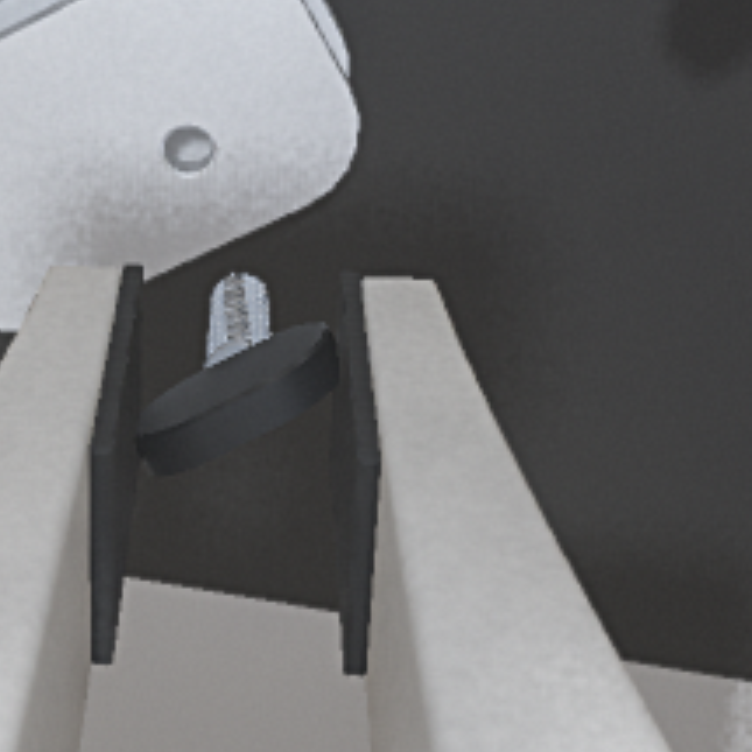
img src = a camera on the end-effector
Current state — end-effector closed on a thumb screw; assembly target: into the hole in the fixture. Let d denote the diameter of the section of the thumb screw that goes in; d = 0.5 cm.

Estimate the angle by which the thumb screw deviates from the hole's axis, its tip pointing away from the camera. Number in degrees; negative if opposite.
17.3

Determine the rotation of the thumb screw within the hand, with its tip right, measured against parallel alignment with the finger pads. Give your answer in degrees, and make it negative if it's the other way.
0.0

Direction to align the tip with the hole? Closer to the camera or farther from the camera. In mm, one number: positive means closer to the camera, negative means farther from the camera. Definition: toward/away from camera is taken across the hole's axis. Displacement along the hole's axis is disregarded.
-0.4
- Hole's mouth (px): (188, 151)
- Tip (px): (240, 301)
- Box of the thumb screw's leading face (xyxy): [212, 273, 268, 328]
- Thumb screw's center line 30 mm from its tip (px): (237, 407)
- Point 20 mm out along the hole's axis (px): (180, 244)
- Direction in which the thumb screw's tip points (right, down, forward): [0.03, -0.06, 1.00]
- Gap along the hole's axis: 30.3 mm
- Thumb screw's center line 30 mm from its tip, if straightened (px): (237, 531)
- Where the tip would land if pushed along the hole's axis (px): (242, 151)
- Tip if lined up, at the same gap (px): (175, 301)
